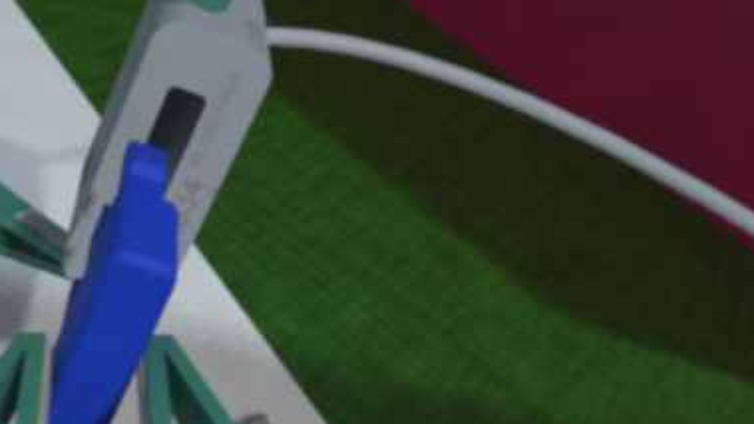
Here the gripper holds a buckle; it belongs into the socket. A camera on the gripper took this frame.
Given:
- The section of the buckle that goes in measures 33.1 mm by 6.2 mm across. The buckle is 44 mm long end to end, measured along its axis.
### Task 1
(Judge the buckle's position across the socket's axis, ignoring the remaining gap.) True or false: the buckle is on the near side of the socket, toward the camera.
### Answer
True

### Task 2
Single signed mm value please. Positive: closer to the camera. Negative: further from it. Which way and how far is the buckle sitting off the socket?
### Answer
3.4

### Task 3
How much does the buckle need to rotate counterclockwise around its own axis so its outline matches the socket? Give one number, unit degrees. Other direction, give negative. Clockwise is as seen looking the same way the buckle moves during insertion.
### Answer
-0.5

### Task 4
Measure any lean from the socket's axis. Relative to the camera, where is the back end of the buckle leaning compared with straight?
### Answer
Toward the camera

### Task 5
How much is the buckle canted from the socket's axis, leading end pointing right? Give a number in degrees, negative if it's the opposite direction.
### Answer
-0.5

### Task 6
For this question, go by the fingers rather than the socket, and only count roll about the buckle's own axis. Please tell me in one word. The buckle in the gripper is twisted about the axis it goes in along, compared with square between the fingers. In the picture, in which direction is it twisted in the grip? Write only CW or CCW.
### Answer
CW

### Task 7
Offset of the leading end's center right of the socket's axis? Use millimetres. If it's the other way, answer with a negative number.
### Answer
-5.4

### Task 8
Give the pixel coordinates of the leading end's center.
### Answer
(115,225)

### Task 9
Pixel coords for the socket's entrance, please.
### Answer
(153,173)

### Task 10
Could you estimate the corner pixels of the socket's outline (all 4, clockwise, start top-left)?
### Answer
(170,83), (209,98), (138,253), (103,240)

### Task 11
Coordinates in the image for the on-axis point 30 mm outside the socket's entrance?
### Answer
(145,254)

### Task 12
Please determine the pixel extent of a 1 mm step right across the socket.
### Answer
5.4

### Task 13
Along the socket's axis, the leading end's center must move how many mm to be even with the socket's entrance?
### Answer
27.7 mm

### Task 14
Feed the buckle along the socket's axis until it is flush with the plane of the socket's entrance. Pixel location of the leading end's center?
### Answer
(126,152)

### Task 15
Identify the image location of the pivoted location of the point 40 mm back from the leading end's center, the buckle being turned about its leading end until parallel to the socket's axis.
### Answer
(93,369)
